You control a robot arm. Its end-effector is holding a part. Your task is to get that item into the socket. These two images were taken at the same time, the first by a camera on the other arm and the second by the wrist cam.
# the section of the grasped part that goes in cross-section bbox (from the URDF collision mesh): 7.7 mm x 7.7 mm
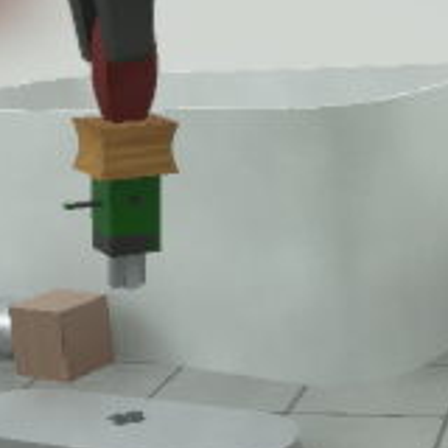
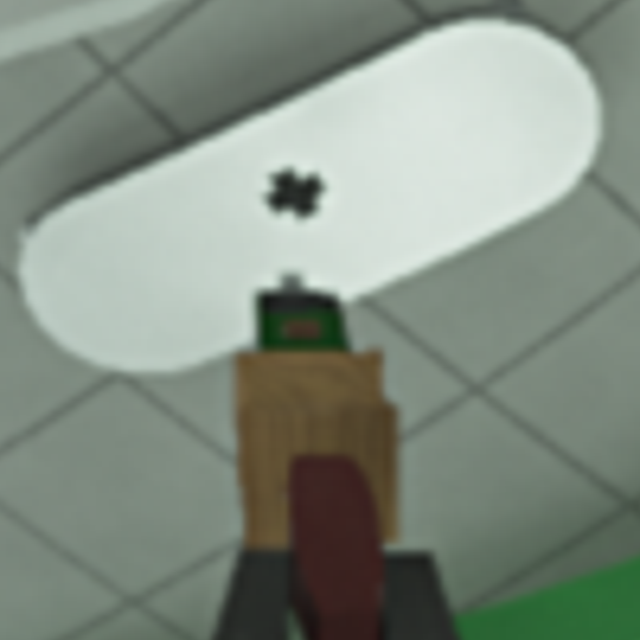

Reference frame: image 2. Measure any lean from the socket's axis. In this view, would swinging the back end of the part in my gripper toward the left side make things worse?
No

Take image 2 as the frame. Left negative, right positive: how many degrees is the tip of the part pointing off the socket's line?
-5°

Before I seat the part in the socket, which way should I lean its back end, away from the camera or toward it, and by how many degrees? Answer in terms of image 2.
Away from the camera, by 4 degrees.

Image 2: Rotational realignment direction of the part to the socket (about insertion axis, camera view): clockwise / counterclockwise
counterclockwise

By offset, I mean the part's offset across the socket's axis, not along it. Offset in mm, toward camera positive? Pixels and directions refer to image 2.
3.4 mm

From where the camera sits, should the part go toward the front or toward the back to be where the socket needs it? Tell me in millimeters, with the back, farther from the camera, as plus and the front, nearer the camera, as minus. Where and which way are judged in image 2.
+3.4 mm

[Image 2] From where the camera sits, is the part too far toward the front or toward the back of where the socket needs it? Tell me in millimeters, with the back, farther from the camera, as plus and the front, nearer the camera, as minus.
-3.4 mm
